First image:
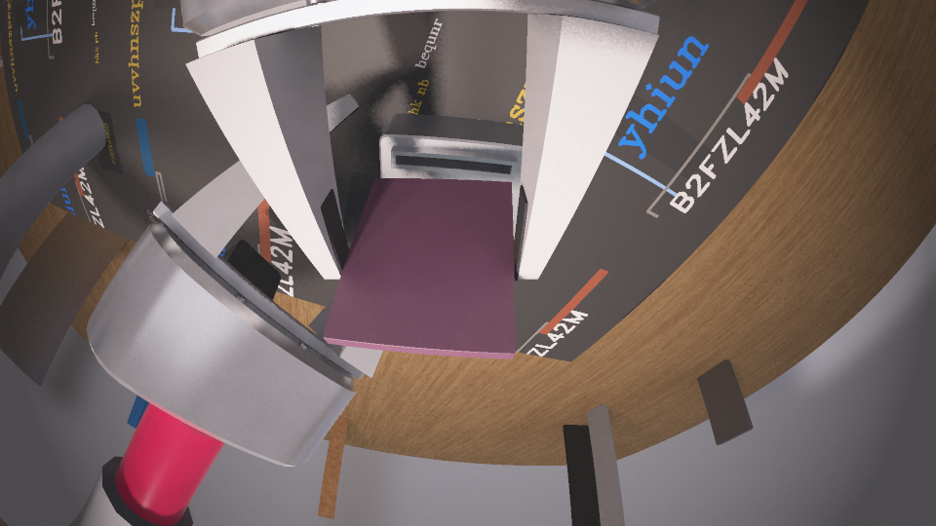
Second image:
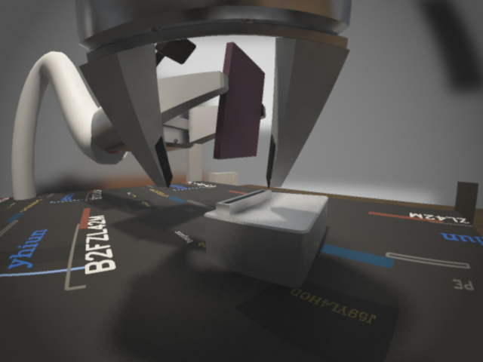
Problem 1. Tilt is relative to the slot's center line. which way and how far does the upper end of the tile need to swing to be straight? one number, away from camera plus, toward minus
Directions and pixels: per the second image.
+7°
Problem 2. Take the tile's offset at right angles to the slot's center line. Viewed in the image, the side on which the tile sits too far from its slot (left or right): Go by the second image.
Left
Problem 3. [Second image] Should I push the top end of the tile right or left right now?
Left
